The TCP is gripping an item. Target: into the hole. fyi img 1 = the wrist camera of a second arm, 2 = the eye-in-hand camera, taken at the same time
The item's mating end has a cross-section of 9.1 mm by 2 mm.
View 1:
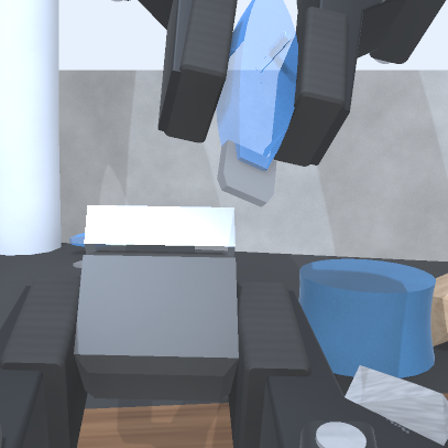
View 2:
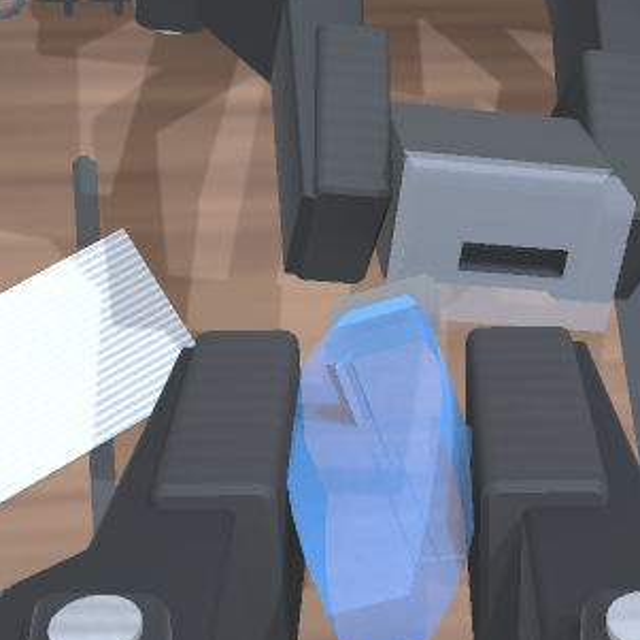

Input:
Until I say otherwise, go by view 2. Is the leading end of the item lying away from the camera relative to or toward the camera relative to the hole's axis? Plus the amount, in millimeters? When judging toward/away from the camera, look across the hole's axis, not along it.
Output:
5.0 mm toward

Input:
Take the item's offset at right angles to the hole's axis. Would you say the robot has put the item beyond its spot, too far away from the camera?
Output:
No

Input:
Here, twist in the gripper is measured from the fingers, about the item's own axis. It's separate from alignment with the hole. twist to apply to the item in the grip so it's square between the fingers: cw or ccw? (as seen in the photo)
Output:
cw

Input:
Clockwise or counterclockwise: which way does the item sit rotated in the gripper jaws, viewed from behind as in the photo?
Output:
Counterclockwise

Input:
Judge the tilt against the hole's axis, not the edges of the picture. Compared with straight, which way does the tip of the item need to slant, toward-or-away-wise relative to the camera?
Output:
Toward the camera

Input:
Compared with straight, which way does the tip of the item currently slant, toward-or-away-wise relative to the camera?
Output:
Away from the camera

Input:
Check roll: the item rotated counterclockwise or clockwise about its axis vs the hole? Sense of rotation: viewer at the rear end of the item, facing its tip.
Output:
Counterclockwise

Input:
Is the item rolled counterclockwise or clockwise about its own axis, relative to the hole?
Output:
Counterclockwise
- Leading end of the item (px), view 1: (244, 196)
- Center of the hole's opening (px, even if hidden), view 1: (161, 231)
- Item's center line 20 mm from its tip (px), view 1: (255, 98)
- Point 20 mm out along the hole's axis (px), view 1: (164, 126)
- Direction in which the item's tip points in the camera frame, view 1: [-0.15, 0.86, -0.48]
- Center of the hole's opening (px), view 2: (513, 260)
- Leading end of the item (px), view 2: (385, 293)
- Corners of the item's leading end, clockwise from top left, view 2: (342, 297), (422, 274), (428, 290), (348, 313)
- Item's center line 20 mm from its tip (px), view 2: (382, 414)
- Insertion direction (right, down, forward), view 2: [-0.10, -0.47, 0.88]
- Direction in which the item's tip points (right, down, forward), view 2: [0.03, -0.46, 0.89]
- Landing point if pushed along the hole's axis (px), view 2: (376, 258)
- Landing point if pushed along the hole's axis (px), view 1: (246, 236)
